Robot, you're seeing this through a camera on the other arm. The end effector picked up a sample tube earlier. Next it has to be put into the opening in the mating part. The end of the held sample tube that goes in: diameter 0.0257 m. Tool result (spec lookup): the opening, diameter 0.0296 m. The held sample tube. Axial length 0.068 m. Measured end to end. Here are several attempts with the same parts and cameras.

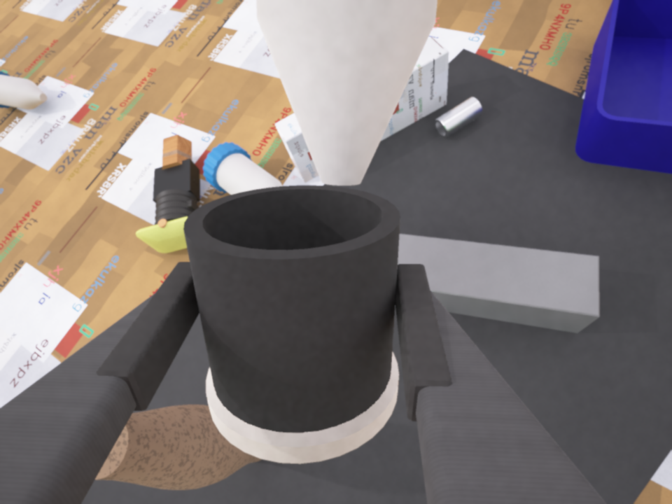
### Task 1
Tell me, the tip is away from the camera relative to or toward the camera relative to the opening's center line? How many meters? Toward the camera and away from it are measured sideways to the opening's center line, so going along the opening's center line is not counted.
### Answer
0.0011 m away
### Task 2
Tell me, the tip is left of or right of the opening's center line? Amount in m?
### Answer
0.0080 m right
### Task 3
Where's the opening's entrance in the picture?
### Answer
(293, 213)
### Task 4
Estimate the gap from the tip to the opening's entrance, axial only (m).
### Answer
0.0048

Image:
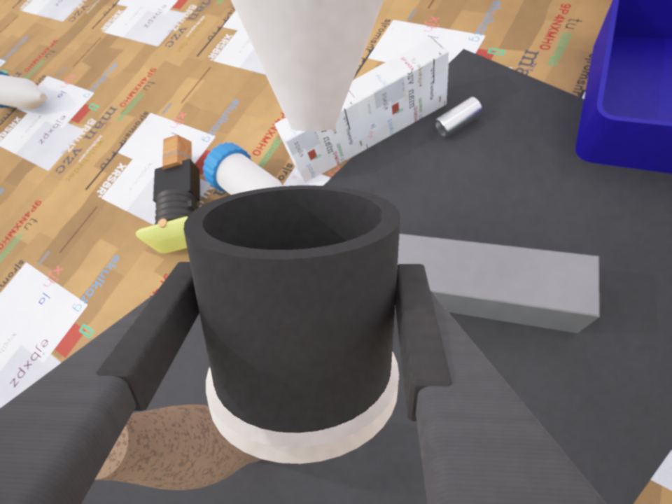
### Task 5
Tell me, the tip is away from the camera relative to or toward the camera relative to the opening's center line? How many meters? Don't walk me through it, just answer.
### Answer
0.0026 m toward
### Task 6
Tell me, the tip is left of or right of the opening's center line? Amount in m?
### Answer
0.0037 m right
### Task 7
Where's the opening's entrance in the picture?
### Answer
(293, 213)
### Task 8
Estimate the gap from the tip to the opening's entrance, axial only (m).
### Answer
0.0140
